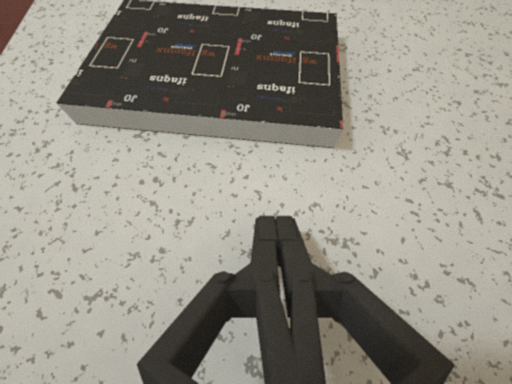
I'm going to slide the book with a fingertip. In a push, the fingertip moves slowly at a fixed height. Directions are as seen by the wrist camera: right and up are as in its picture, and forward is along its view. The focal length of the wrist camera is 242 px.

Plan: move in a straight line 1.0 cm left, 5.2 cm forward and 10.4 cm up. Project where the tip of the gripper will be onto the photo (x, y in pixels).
(255, 78)

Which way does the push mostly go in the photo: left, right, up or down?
up

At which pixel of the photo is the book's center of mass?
(216, 64)

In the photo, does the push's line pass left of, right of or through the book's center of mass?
Right of it

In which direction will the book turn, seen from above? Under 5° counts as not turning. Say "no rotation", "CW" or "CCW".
CCW
